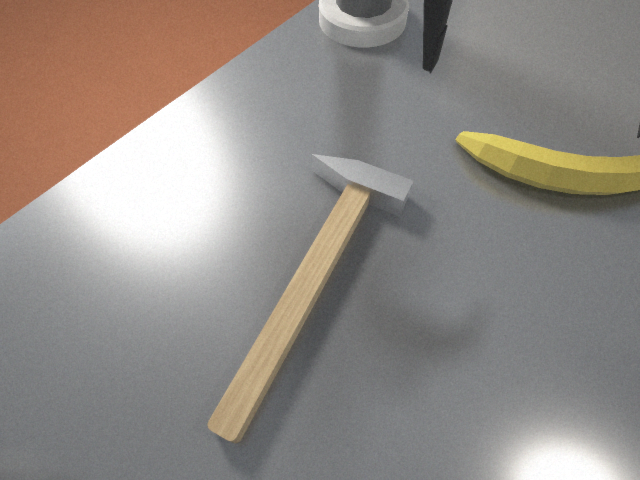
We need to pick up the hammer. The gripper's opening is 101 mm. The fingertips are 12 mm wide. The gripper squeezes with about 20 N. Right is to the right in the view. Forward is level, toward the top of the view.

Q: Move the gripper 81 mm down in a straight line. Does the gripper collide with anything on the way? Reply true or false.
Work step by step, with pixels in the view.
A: Path of the gripper's tip: (530, 96) to (479, 192)
Height above the table: 117 mm to 36 mm
Nothing is in the way.
Answer: false
